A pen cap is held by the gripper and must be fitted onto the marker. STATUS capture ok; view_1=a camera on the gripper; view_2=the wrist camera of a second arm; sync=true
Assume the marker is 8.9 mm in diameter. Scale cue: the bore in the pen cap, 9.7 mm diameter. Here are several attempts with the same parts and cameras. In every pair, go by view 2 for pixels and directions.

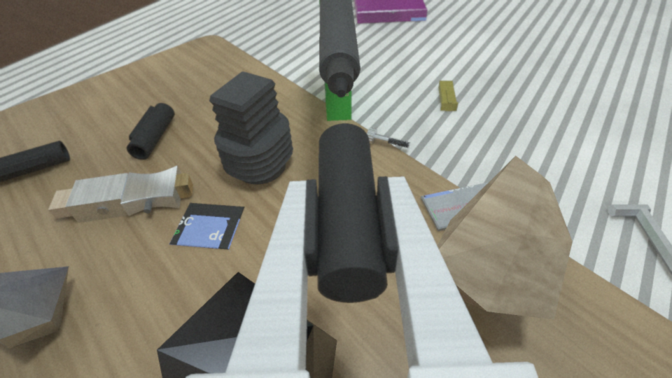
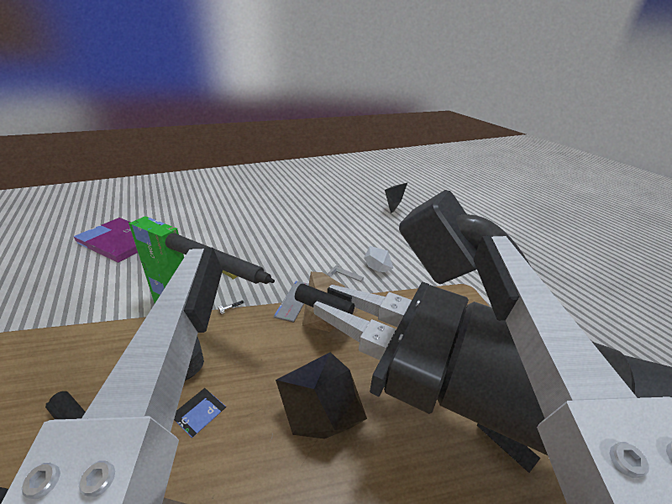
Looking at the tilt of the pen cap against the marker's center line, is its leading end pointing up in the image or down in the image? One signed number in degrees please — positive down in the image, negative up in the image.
0
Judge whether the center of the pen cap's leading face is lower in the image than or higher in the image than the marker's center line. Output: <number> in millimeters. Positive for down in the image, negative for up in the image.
0
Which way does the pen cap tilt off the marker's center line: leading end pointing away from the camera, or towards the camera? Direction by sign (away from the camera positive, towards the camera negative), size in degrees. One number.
0
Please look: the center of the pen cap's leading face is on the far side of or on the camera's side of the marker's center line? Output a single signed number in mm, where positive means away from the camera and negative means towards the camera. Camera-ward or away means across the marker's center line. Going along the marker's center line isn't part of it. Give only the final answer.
0
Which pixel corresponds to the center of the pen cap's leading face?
(299, 291)
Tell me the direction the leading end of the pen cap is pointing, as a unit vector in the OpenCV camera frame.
[-0.88, -0.30, 0.36]

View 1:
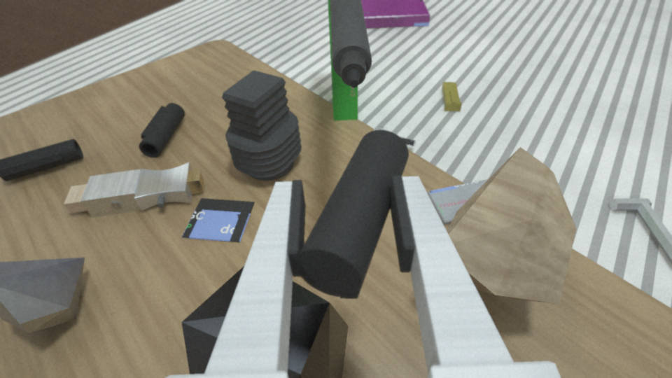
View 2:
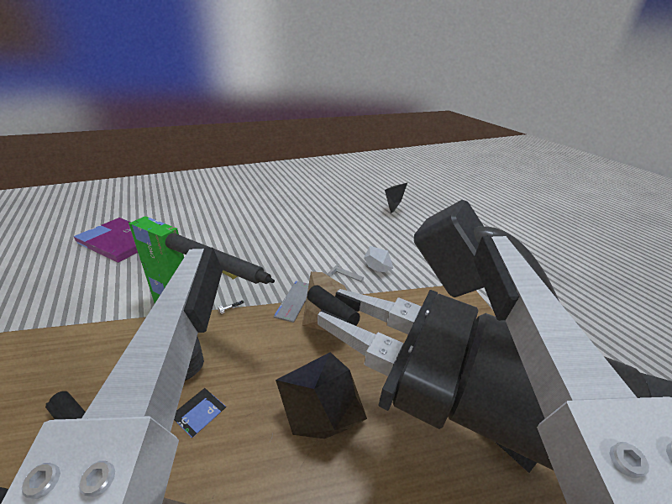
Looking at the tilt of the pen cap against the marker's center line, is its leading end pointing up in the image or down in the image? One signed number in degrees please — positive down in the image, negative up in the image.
-11
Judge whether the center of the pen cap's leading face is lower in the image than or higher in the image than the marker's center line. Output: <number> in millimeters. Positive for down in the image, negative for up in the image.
-3
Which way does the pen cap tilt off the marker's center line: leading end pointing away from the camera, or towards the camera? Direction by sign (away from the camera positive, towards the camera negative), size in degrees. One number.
18
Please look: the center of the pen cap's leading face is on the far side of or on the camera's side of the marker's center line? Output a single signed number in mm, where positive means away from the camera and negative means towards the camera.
5
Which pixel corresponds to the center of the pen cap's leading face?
(313, 292)
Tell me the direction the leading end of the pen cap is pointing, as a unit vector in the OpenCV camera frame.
[-0.66, -0.37, 0.65]
